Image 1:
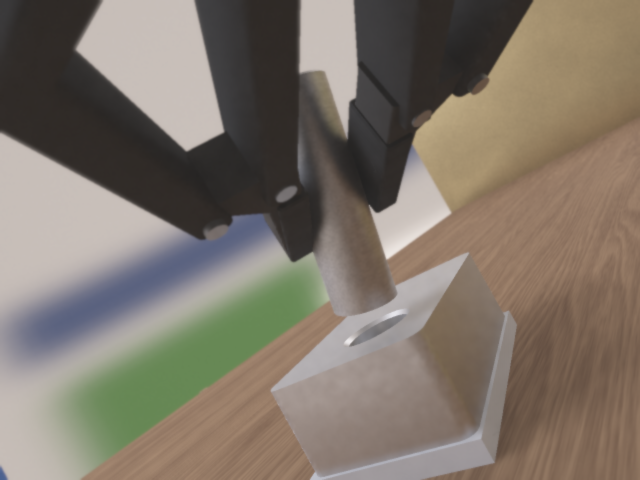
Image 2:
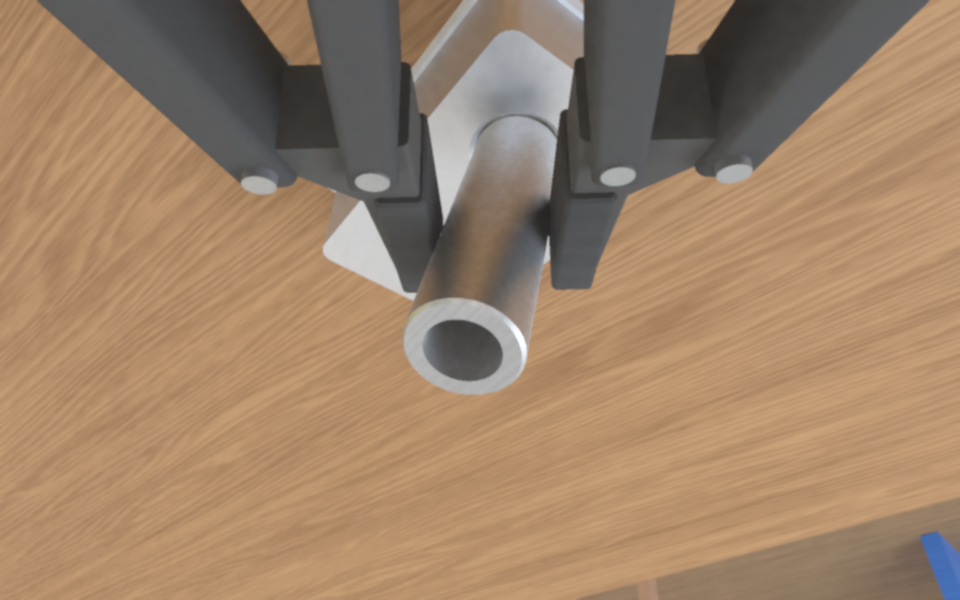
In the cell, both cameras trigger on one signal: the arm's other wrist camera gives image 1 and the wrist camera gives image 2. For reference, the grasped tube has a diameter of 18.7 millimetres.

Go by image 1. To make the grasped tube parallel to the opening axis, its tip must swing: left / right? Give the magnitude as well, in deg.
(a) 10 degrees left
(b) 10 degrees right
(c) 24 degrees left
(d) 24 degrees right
b
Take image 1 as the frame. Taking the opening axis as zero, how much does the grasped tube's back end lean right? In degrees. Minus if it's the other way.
10
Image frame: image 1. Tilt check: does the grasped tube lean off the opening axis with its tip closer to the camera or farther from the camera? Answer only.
Farther
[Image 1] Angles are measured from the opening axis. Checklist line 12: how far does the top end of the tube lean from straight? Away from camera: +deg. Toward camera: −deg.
-9°
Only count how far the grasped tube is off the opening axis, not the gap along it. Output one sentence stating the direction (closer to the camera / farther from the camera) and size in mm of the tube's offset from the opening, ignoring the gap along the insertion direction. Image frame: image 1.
The tube is 5 mm closer to the camera.
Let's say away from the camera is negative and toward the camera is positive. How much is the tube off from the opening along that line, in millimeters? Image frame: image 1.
+5 mm
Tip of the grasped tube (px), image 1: [365, 301]
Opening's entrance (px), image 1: [376, 327]
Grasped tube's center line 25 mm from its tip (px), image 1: [337, 218]
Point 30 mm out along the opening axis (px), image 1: [326, 238]
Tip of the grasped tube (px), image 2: [517, 157]
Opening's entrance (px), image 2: [516, 153]
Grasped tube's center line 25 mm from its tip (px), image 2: [500, 217]
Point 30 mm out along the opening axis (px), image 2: [518, 244]
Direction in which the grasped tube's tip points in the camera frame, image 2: [0.17, -0.60, 0.78]
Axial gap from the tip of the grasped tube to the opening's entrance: 9 mm
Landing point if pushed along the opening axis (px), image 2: [517, 133]
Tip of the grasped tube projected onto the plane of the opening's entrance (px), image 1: [380, 328]
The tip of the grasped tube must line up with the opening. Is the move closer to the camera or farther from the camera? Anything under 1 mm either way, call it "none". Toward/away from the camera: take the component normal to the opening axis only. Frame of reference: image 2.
Farther
